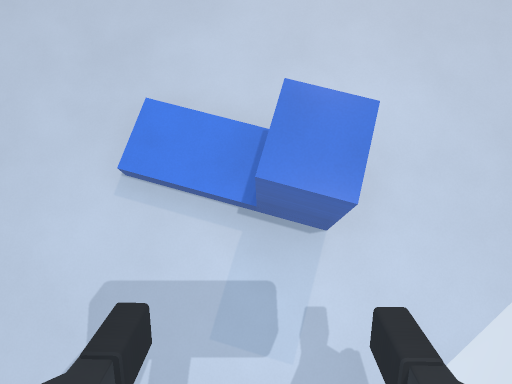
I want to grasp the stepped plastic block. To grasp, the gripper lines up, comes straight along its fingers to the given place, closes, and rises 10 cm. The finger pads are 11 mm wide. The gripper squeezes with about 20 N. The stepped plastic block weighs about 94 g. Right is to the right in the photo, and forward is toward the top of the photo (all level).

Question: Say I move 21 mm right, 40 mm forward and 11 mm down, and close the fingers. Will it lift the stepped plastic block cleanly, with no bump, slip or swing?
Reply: No

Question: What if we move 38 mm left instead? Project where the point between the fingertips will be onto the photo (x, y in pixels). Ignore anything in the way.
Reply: (121, 325)

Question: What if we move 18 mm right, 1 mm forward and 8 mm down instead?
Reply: (321, 319)
